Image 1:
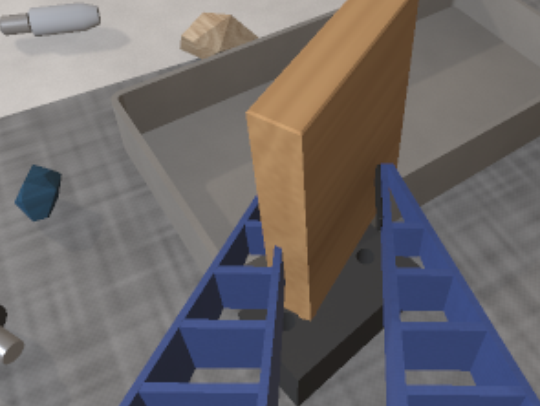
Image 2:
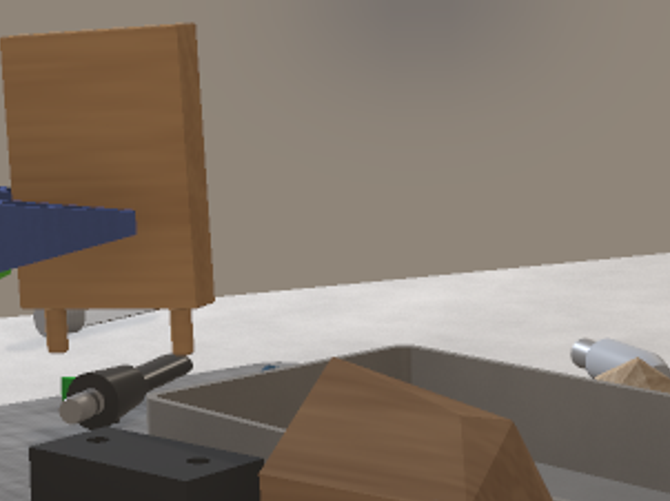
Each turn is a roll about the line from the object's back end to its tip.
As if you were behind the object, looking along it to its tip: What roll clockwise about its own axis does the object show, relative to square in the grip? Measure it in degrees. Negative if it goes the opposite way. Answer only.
28
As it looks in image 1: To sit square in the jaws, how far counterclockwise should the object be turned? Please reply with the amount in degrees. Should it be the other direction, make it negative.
28
